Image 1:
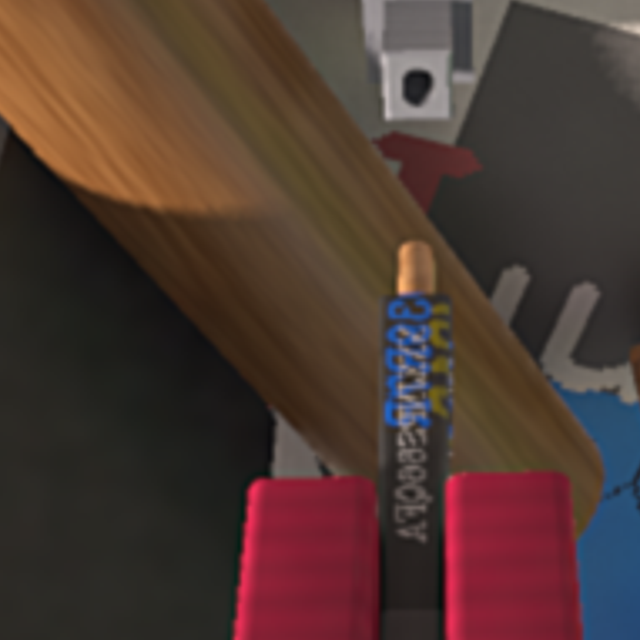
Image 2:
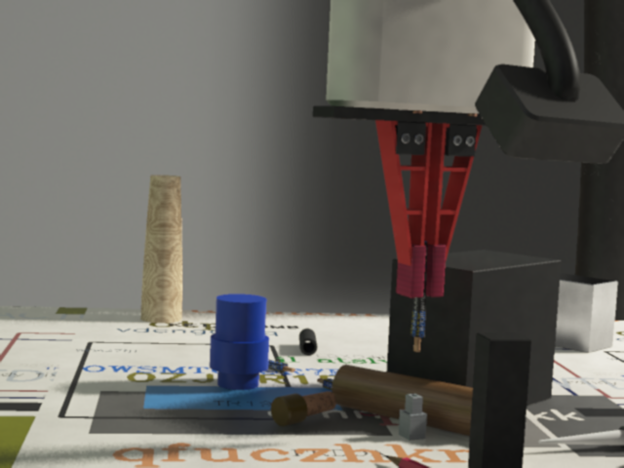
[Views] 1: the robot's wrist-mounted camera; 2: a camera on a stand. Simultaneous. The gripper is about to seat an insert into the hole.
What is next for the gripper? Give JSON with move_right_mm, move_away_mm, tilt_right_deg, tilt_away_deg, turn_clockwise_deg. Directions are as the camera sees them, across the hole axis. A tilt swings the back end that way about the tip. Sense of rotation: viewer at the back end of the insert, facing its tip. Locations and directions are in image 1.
{"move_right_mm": 0.0, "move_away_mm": 0.0, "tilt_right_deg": 0, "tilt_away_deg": 0, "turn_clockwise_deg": 0}
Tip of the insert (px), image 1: (416, 258)
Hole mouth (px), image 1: (418, 87)
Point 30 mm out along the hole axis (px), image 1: (416, 300)
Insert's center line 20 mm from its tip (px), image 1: (415, 432)
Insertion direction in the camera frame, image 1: [-0.03, -0.62, 0.78]
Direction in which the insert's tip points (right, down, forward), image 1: [-0.03, -0.62, 0.78]
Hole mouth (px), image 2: (414, 395)
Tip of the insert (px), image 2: (416, 351)
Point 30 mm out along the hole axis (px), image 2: (417, 341)
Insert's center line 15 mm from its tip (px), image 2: (418, 324)
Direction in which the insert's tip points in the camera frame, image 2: [-0.05, 0.99, 0.11]
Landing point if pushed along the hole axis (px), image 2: (414, 395)
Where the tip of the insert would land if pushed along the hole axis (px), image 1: (418, 87)
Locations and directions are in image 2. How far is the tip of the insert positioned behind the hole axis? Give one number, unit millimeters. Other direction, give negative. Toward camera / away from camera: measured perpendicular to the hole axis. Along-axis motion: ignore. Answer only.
0
